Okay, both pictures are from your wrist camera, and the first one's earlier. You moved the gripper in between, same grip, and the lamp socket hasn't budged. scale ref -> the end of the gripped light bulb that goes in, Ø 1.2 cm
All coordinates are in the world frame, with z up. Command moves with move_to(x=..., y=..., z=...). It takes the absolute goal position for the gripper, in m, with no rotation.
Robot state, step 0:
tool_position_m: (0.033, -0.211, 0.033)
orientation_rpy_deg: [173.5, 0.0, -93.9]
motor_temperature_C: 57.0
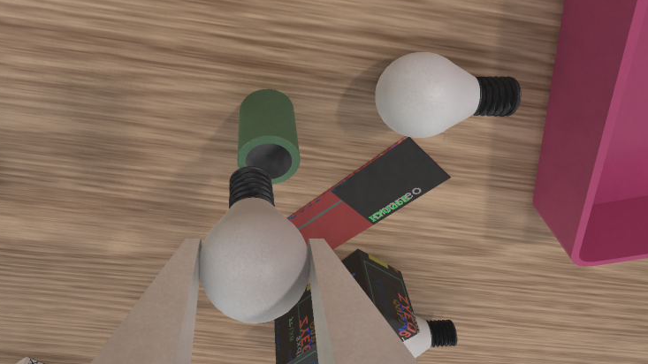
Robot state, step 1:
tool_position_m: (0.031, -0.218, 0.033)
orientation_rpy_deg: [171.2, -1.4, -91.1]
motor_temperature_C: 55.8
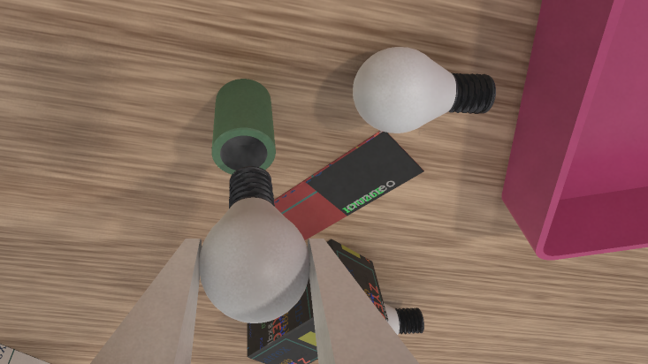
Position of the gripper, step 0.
(0.033, -0.211, 0.033)
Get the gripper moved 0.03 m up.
move_to(x=0.031, y=-0.218, z=0.063)
